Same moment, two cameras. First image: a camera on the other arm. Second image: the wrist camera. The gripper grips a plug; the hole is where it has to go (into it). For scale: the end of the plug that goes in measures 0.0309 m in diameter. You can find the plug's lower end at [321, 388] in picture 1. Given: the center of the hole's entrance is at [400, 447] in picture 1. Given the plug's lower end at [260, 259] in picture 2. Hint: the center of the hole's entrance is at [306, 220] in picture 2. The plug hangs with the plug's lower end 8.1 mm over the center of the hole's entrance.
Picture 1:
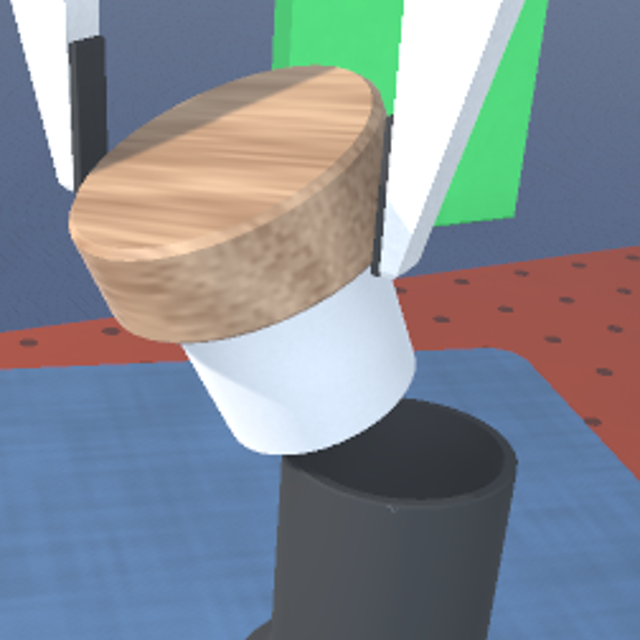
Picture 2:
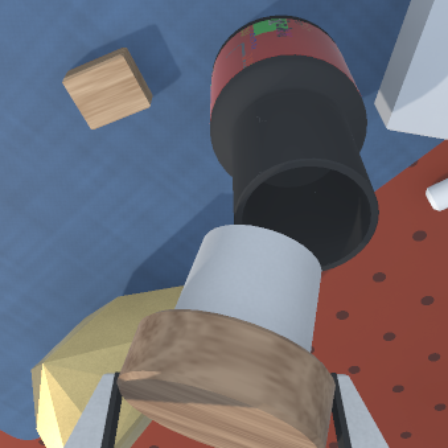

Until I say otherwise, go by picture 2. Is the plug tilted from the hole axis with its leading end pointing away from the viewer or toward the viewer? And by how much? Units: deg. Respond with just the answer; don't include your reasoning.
17.9° toward
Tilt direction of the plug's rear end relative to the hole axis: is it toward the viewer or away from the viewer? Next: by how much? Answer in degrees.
17.9° away
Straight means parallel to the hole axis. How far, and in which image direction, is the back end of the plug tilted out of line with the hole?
19.2° to the left
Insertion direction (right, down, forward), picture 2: [0.02, -0.49, 0.87]
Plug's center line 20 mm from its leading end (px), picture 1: [270, 272]
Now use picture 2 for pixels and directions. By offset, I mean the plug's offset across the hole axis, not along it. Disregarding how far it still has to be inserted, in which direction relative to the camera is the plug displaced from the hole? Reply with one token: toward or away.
away
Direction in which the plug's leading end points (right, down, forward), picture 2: [0.29, -0.74, 0.61]
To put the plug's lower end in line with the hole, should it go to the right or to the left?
Right
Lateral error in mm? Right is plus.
-12.1 mm
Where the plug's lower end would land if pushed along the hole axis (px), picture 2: [258, 237]
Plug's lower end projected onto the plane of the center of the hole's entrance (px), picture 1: [317, 438]
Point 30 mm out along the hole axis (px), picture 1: [424, 250]
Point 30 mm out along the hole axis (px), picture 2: [324, 312]
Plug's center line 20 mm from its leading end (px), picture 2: [239, 338]
